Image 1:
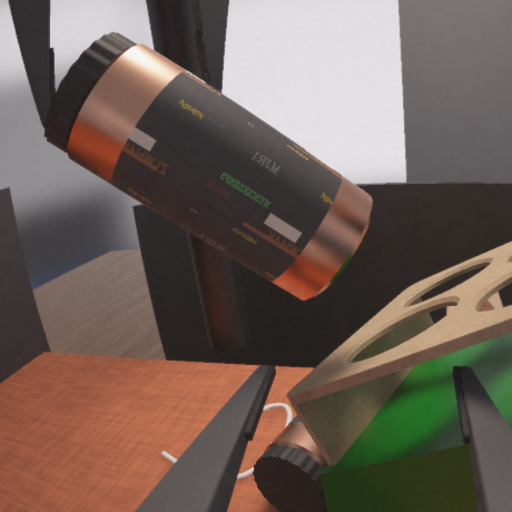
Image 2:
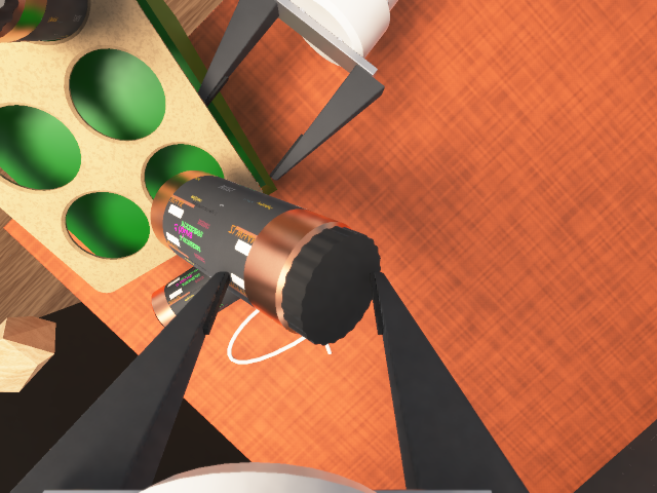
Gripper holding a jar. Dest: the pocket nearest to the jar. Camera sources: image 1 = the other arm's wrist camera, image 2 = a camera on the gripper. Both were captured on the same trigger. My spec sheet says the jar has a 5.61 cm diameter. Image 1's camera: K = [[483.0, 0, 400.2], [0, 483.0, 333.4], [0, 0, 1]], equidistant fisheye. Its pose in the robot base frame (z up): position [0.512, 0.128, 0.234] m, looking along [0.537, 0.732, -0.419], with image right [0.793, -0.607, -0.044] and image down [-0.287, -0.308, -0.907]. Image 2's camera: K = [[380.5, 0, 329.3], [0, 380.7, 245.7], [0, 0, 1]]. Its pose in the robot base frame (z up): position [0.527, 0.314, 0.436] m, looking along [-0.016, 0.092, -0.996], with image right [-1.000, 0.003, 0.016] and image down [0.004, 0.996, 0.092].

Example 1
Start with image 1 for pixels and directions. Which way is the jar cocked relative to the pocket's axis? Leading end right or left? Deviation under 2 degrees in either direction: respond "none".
Right
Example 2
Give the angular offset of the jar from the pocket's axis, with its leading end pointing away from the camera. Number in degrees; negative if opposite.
19.3
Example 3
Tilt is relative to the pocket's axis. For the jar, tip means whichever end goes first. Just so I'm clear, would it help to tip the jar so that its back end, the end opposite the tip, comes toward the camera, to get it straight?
No
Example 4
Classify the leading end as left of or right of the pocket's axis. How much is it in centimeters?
Left, 0.80 cm
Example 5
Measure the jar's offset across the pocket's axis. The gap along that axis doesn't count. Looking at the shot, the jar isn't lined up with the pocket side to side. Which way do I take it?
Right
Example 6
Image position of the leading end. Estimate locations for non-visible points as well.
(336, 248)
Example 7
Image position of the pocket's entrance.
(399, 328)
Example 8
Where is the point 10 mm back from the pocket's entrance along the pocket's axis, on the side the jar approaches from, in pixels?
(389, 309)
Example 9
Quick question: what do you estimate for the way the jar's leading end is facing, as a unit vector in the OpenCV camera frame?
[0.75, 0.47, 0.47]
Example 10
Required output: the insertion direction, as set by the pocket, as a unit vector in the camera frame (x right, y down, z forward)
[0.46, 0.86, 0.20]
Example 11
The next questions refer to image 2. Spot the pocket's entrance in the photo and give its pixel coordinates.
(185, 182)
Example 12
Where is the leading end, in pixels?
(191, 212)
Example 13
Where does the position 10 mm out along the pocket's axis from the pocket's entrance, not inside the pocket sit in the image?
(184, 187)
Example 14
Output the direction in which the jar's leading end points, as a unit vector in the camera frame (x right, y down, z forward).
[-0.72, -0.31, 0.61]
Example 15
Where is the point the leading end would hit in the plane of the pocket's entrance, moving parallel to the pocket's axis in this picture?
(195, 187)
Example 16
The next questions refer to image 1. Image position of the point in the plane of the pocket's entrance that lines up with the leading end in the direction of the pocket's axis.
(384, 336)
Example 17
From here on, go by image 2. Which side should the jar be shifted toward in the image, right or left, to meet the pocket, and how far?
Left, 7.7 mm
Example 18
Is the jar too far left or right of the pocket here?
right
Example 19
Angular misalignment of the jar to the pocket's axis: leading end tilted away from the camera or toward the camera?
Away
